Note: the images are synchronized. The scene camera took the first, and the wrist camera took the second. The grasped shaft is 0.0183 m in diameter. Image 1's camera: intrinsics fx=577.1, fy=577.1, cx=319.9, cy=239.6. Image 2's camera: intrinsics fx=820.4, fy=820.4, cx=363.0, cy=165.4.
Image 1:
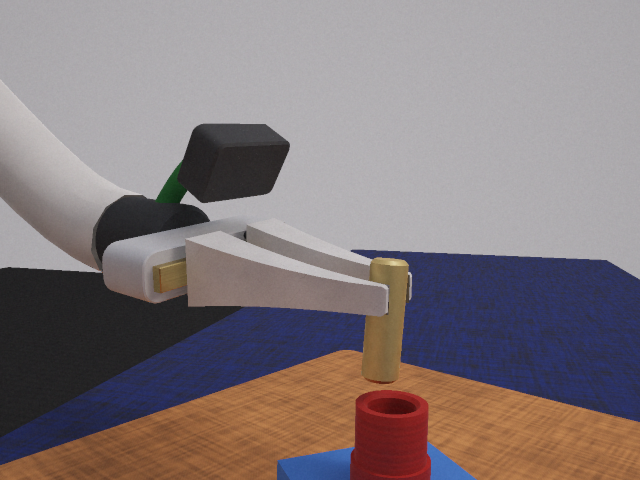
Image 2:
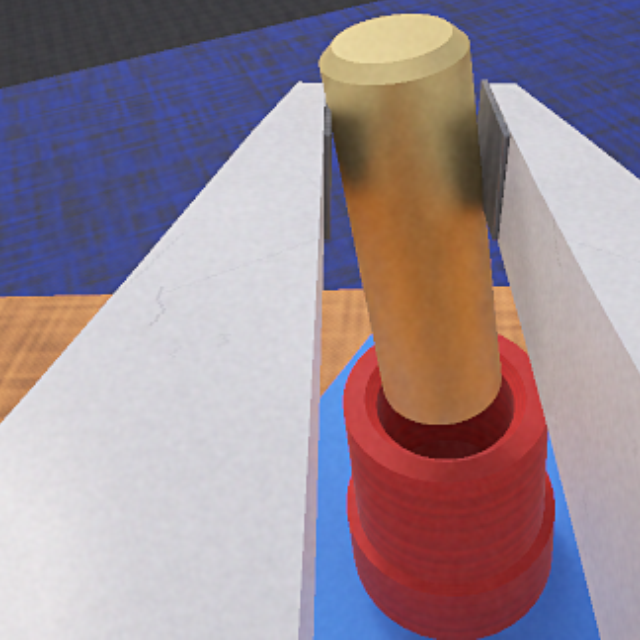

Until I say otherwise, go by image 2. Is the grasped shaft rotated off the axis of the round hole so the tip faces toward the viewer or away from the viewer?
Toward
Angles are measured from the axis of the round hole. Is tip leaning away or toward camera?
toward
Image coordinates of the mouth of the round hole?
(444, 394)
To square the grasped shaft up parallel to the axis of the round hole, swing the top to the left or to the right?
Right
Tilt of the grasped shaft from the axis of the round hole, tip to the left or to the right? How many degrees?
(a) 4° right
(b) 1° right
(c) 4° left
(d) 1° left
a
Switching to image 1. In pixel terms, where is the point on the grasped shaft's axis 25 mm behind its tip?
(383, 328)
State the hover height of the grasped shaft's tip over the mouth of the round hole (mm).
10
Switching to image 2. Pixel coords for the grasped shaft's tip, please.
(442, 386)
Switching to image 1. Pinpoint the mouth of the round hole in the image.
(391, 403)
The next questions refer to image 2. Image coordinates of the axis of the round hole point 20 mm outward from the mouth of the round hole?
(440, 305)
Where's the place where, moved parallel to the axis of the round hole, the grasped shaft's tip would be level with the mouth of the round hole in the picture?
(444, 429)
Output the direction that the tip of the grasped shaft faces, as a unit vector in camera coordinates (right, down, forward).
[0.15, 0.85, 0.50]
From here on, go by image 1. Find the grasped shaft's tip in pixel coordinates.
(379, 379)
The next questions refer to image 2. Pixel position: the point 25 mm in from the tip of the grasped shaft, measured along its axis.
(424, 259)
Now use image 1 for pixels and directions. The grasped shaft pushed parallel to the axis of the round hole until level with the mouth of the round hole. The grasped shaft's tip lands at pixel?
(379, 399)
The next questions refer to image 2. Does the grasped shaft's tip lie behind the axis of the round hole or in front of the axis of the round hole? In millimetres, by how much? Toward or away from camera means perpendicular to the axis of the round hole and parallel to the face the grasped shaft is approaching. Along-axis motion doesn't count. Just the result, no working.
7 mm in front
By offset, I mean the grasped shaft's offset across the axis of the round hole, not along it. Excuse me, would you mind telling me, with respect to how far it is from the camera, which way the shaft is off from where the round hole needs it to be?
Too near the camera
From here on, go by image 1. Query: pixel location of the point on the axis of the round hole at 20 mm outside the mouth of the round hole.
(392, 362)
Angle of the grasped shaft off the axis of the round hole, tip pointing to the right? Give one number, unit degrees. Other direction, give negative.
-4
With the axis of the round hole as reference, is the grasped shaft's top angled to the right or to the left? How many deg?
4° right
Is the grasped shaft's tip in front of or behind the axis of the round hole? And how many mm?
4 mm behind
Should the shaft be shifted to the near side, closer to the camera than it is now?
Yes
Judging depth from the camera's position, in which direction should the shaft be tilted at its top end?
Toward the camera's position
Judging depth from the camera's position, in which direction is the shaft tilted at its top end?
Away from the camera's position
